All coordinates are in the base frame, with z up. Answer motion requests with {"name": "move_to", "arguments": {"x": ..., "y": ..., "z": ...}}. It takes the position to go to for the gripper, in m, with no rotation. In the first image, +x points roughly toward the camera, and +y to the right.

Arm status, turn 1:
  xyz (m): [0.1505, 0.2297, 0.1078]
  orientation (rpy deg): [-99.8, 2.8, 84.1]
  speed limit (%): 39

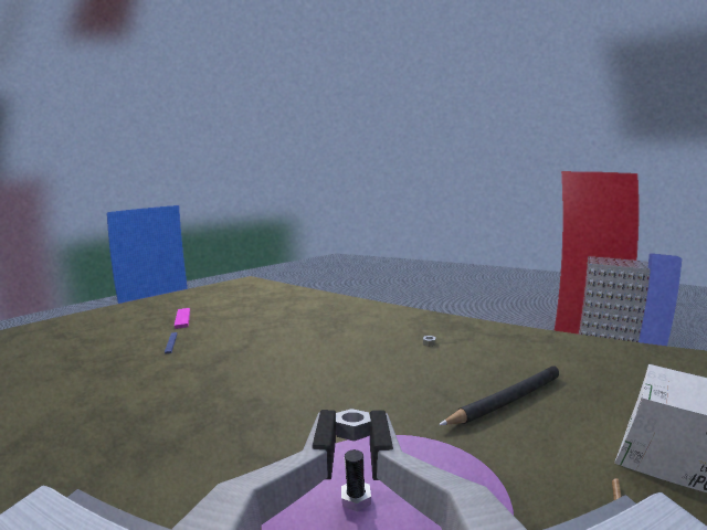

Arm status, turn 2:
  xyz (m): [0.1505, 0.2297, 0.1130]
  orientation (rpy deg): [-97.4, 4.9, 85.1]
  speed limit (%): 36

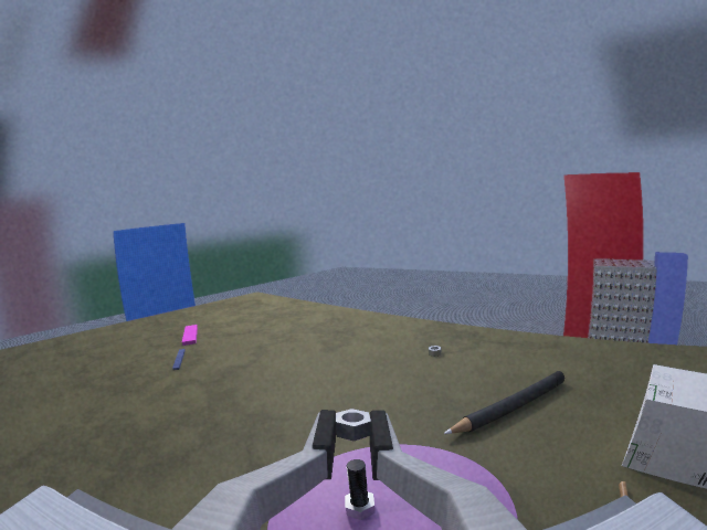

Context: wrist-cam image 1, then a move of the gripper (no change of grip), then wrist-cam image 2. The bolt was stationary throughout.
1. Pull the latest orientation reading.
[-97.4, 4.9, 85.1]
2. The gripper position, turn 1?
[0.1505, 0.2297, 0.1078]
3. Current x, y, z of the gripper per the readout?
[0.1505, 0.2297, 0.1130]
